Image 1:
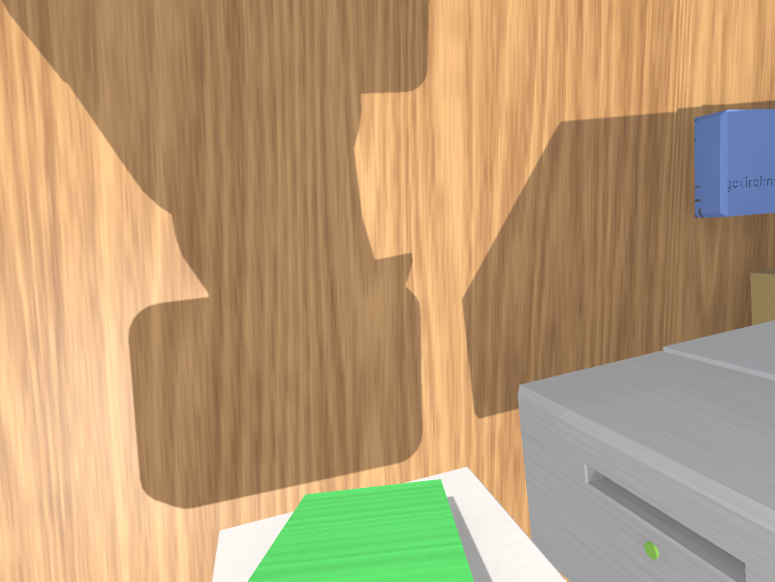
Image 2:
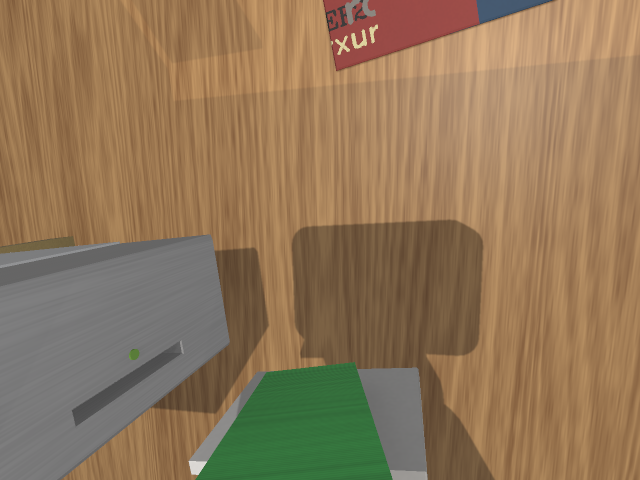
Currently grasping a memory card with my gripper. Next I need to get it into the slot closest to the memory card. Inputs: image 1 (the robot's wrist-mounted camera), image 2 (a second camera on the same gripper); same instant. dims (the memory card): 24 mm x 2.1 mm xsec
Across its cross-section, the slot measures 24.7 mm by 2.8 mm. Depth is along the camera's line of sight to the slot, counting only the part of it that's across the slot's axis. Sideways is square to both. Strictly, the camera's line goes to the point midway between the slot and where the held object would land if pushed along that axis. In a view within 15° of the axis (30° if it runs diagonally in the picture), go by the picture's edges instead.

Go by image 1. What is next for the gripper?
Tilt the memory card's tail end 4 degrees toward the viewer, pivoting on its leading end. Shift the memory card 4.2 mm toward the bottom of the picture and 3.7 mm away from the viewer. Then push it straight in.
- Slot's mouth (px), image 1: [650, 516]
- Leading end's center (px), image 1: [509, 520]
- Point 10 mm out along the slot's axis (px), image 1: [581, 540]
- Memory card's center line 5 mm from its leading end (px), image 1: [467, 532]
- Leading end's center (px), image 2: [229, 413]
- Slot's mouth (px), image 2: [137, 376]
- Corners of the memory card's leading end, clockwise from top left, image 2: [256, 371], [258, 381], [190, 474], [187, 460]
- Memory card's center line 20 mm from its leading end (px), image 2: [343, 414]
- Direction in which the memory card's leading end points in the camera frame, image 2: [-0.96, 0.11, 0.25]
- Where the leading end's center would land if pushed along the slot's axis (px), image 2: [141, 405]
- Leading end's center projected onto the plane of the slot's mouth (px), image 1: [651, 475]

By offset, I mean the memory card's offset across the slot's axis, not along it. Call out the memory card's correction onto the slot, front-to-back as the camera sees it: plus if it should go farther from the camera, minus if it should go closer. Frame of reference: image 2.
-2.7 mm
